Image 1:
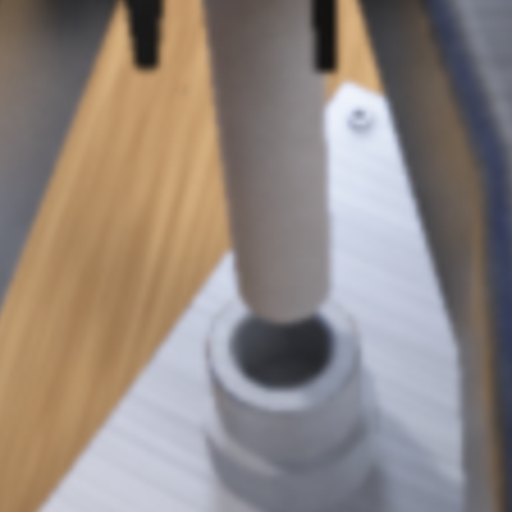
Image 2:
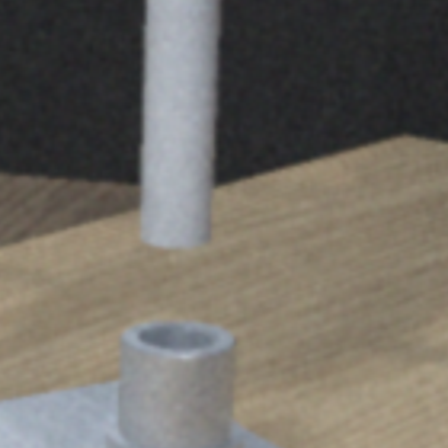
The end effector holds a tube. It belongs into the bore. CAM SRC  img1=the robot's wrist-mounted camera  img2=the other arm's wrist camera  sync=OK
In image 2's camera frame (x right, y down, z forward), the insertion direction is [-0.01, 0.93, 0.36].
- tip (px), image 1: [284, 281]
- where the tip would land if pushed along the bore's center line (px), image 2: [172, 337]
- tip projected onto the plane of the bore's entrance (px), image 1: [289, 341]
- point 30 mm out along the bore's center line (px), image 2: [184, 148]
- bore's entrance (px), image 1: [282, 346]
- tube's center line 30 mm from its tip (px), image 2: [182, 43]

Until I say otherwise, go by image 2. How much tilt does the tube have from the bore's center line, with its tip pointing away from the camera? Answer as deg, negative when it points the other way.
0
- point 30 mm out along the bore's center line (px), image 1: [272, 224]
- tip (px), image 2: [175, 238]
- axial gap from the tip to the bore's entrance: 16 mm
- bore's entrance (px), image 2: [178, 337]
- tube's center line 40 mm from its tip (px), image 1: [268, 82]
